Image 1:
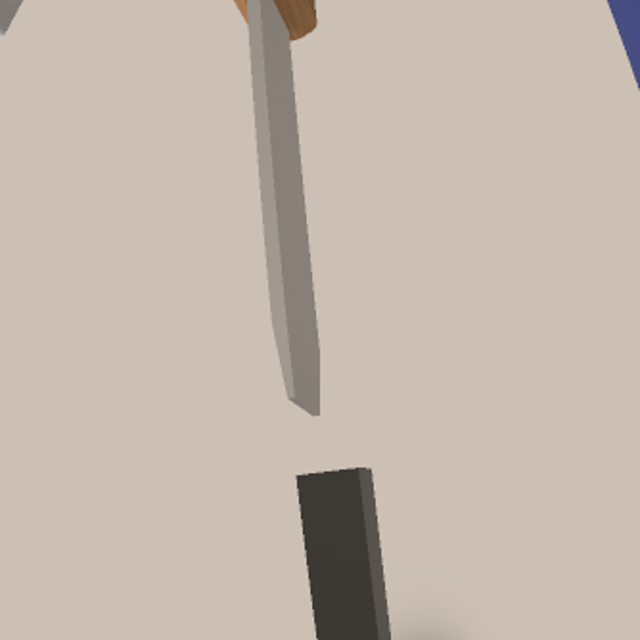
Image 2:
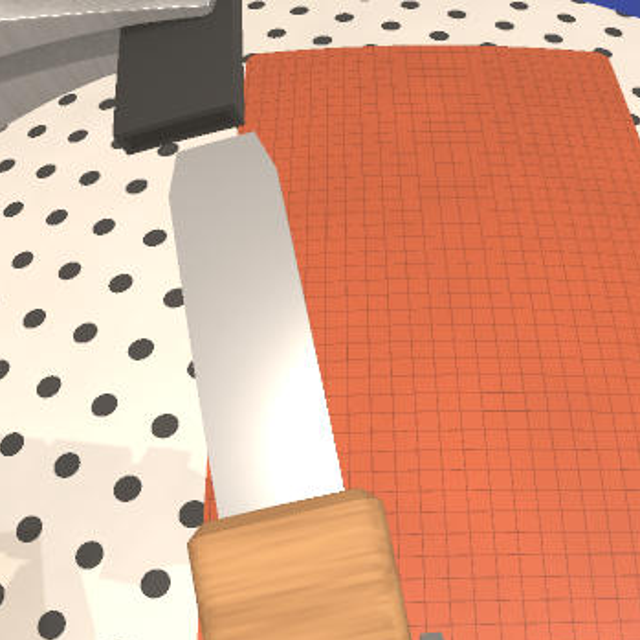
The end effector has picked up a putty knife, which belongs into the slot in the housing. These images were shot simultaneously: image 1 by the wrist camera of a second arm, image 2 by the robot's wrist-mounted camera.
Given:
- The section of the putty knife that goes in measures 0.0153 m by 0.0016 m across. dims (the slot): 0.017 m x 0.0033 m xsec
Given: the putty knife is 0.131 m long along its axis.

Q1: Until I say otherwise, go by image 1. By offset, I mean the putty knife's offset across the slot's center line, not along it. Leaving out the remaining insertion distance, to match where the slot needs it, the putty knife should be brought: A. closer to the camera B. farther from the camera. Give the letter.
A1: A

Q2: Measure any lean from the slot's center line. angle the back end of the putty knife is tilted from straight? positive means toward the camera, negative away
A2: -7°

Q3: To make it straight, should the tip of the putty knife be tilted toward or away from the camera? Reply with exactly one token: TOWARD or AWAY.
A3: AWAY

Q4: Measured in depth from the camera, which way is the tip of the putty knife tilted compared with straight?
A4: Toward the camera

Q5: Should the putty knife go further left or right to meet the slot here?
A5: right

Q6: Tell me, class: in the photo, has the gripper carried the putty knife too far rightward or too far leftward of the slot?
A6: It has carried it too far leftward.

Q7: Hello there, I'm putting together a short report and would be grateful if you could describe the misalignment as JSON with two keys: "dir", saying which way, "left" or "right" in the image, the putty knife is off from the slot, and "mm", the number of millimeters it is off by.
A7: {"dir": "left", "mm": 2.7}
